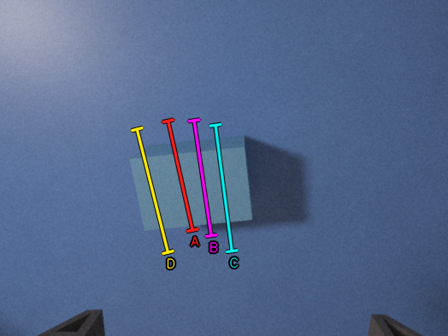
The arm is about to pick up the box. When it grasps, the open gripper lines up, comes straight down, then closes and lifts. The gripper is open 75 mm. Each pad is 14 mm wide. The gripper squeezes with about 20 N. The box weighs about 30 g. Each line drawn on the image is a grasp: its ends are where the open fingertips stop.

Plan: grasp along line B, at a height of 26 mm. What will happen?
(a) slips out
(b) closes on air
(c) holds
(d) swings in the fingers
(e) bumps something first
c
